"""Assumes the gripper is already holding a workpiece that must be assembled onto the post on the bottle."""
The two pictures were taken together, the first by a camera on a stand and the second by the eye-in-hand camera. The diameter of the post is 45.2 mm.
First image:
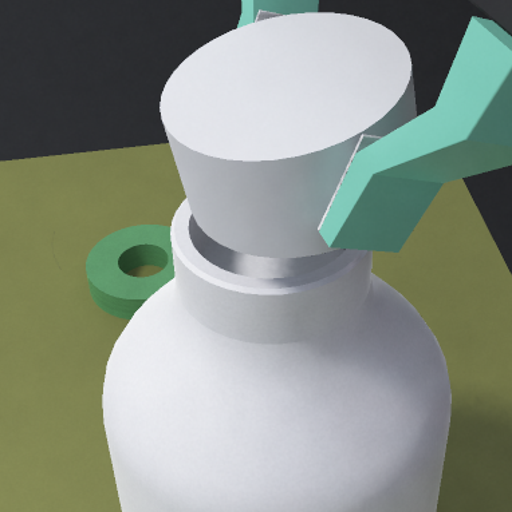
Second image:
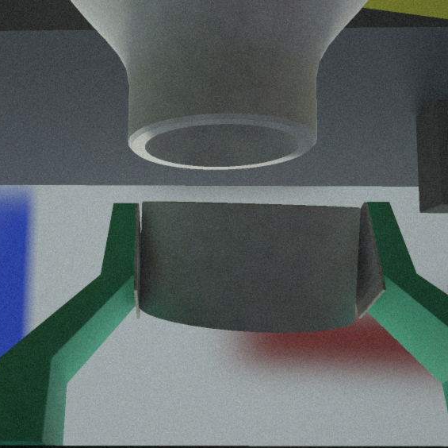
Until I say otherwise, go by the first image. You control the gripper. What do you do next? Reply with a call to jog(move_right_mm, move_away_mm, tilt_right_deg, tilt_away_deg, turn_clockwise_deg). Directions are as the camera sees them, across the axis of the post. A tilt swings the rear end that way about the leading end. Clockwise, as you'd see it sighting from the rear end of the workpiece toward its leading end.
jog(-6.9, 3.4, 9, 3, 0)
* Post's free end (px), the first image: [271, 223]
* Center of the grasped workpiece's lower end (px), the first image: [303, 177]
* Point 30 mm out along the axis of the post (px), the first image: [268, 107]
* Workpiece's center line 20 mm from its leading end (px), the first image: [286, 99]
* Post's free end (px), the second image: [220, 148]
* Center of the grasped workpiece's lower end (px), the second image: [247, 204]
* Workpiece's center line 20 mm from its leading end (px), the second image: [244, 290]
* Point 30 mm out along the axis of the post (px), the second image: [220, 271]
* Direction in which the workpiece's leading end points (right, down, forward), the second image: [0.03, -1.00, -0.06]
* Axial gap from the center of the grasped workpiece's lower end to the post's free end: 15 mm
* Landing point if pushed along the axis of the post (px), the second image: [247, 142]
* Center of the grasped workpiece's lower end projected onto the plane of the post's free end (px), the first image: [303, 232]
